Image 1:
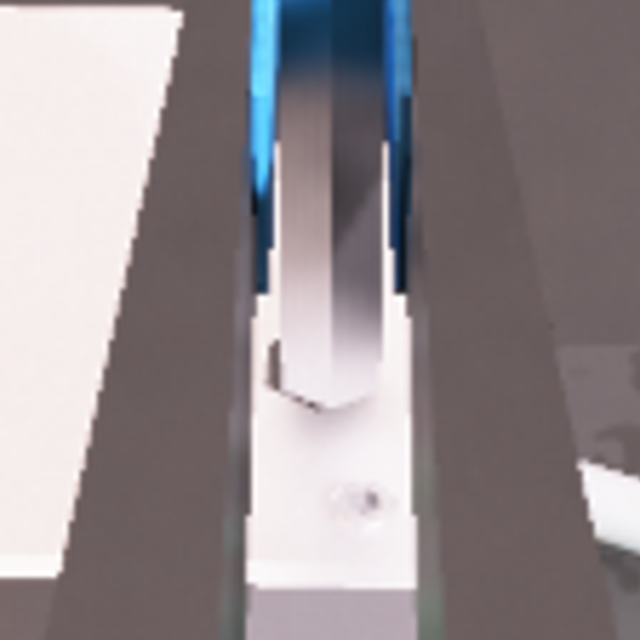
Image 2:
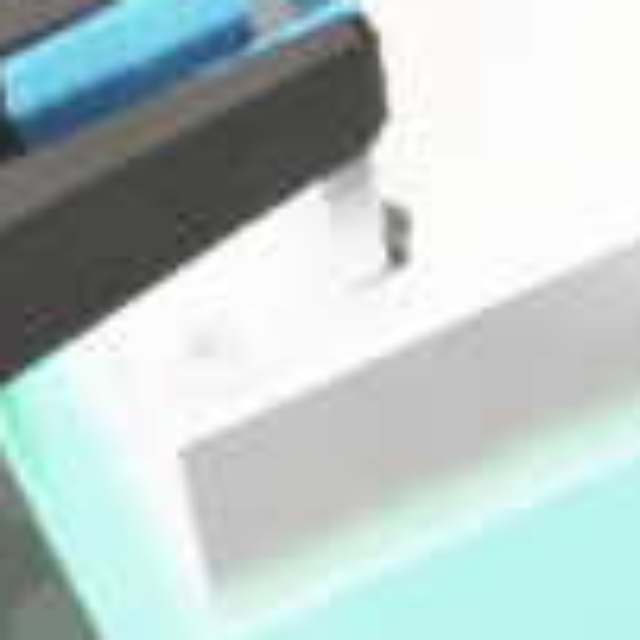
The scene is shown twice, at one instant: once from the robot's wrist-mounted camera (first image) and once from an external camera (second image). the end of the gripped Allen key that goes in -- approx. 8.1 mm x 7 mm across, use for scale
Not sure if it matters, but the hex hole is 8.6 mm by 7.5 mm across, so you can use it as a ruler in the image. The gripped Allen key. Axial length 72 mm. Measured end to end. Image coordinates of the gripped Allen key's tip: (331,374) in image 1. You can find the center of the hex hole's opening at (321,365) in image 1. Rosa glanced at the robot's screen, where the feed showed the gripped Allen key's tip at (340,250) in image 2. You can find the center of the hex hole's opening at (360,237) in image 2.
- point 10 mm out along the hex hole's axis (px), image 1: (318,262)
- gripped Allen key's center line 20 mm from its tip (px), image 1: (331,157)
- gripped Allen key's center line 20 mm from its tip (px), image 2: (320,123)
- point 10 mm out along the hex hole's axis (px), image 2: (350,173)
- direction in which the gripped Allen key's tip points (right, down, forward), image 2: [0.02, 0.46, 0.89]
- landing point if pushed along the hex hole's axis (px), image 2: (341,257)
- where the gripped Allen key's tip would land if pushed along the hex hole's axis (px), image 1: (331,386)

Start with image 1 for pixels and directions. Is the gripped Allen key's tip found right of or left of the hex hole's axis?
right

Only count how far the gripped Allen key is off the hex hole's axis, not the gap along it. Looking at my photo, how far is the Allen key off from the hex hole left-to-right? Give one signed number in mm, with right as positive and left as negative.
+0.7 mm

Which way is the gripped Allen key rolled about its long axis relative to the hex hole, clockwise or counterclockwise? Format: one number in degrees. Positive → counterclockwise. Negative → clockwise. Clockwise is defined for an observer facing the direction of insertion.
3.5

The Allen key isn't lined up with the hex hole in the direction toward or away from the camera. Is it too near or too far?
Too near

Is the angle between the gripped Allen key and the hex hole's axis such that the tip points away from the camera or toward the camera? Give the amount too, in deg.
0.0°
